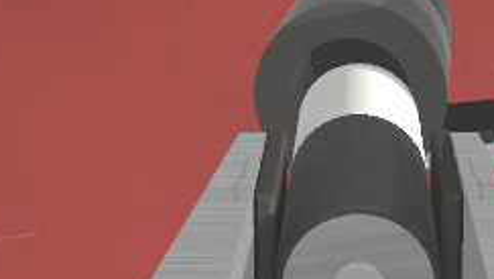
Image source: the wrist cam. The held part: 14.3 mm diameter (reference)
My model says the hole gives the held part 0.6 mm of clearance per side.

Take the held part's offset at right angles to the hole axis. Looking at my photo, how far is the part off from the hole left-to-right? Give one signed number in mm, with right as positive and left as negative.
+1.8 mm
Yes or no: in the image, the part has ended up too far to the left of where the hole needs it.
No
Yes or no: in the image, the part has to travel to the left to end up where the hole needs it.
Yes
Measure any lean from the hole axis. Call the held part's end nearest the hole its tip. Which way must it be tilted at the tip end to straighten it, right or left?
right
